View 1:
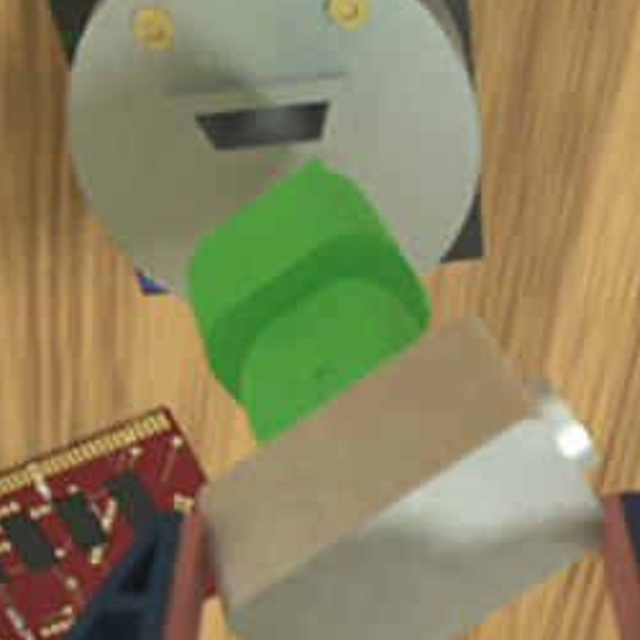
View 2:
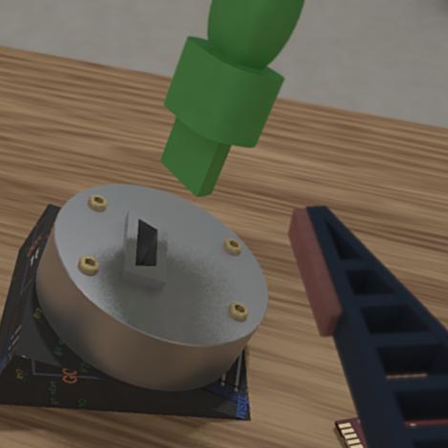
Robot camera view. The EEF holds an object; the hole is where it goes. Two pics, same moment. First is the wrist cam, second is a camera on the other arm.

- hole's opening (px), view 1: [265, 127]
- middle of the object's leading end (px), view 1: [267, 213]
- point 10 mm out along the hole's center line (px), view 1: [263, 153]
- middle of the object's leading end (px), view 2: [186, 180]
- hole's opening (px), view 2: [147, 244]
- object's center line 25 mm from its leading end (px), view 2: [217, 101]
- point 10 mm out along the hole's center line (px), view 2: [158, 220]
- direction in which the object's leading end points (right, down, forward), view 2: [-0.31, 0.84, 0.43]
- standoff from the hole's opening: 26 mm
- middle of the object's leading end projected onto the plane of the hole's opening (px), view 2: [154, 245]
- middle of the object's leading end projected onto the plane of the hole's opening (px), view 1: [272, 140]

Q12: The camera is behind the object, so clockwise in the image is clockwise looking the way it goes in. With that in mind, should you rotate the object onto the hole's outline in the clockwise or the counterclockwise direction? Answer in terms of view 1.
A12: Rotate it in the clockwise direction.

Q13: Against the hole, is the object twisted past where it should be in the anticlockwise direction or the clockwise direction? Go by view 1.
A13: anticlockwise

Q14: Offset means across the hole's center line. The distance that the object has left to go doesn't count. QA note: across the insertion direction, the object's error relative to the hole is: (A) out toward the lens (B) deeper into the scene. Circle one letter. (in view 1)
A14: B

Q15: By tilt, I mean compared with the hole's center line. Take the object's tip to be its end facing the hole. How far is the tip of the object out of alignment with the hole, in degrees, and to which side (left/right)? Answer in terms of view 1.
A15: 12 degrees, left

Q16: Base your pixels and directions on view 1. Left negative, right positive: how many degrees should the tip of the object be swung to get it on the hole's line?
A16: 12°
